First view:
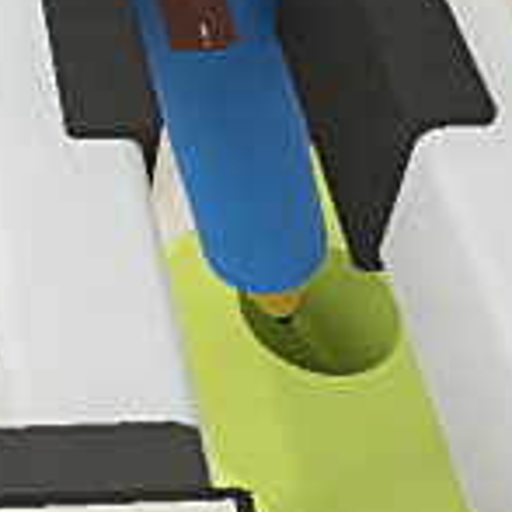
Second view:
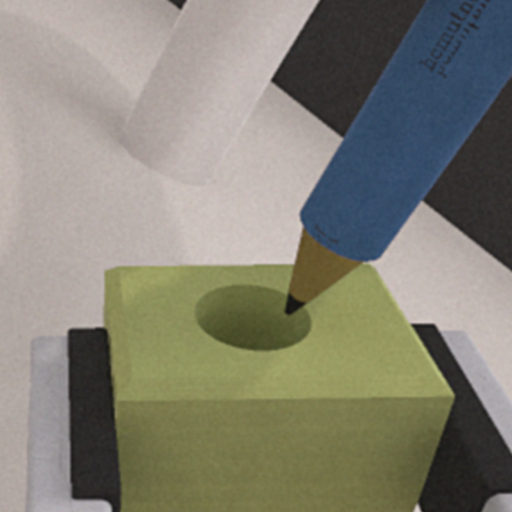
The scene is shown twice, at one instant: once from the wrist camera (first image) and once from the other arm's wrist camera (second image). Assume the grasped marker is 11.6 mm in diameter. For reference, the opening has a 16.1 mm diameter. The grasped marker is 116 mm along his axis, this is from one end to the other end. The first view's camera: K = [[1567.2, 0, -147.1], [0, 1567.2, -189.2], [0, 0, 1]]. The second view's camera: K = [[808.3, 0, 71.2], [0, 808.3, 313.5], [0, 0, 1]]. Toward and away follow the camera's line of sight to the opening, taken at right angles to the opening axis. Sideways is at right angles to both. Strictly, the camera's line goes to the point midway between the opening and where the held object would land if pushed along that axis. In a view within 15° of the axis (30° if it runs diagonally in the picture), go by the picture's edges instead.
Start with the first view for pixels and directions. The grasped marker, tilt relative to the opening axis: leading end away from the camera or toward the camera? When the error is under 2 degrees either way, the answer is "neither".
Away
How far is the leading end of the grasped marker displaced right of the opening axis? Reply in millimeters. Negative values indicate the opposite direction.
-2.6
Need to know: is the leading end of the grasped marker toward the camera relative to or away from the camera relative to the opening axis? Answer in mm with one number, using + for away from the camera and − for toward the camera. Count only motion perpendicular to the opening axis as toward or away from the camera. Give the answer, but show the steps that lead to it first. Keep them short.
The first view: leading end at [284, 321], opening at [318, 305]
The second view: leading end at [288, 312], opening at [252, 315]
Let g be the gap along the axis, d the offset away from the first view's camera, and s the offset to the right in the first view
s ≈ -2.6 mm
In the first view it looks -2.6 mm out along the axis: 0.63 g + 0.77 d + 0.01 s = -2.6
In the second view it looks 1.2 mm out along the axis: 0.83 g - 0.39 d + 0.41 s = 1.2
Solving: g = 0.8 mm, d = -4.0 mm
So: -4.0
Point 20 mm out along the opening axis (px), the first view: [358, 172]
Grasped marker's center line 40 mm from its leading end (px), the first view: [220, 68]
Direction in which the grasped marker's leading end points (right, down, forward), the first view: [0.30, 0.73, 0.62]
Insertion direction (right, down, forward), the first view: [-0.01, 0.81, 0.59]
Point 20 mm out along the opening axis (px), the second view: [272, 185]
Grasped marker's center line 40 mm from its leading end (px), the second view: [462, 47]
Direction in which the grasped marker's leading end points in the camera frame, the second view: [-0.29, 0.70, 0.65]
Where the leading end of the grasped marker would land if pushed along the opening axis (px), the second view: [287, 317]
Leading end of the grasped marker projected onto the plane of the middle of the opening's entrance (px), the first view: [283, 326]
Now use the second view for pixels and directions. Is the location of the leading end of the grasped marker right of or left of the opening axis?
Right
